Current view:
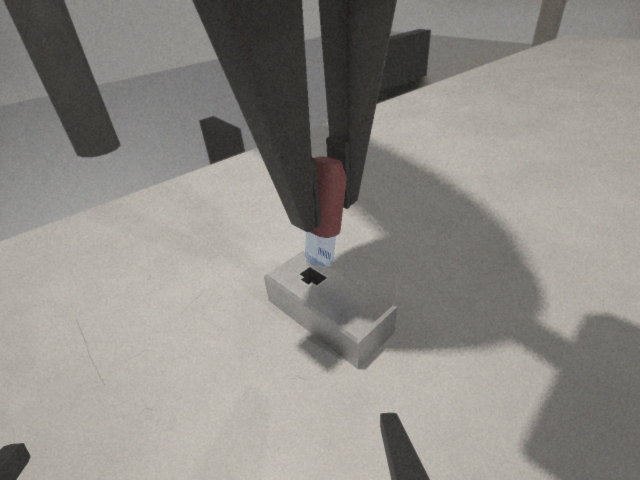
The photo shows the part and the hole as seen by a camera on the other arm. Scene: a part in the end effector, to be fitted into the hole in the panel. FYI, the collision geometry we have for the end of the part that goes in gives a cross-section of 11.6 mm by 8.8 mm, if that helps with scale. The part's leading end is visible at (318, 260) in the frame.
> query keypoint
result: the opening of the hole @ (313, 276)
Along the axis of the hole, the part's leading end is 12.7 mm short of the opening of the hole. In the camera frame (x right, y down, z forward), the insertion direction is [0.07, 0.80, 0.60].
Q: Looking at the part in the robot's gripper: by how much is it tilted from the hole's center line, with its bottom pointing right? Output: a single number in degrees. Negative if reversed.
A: -9

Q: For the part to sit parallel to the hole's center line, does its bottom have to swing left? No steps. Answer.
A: No
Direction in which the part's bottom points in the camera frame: [-0.08, 0.89, 0.45]
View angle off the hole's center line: 48 degrees

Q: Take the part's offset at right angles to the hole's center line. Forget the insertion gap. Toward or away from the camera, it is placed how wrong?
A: Too much toward the camera

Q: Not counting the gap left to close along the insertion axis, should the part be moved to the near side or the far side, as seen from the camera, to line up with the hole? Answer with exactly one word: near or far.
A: far

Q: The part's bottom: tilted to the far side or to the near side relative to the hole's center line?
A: Near side

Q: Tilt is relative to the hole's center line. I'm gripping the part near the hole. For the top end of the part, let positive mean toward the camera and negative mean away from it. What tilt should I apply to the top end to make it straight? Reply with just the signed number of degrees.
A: 9
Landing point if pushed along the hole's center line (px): (320, 280)
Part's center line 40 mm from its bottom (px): (326, 173)
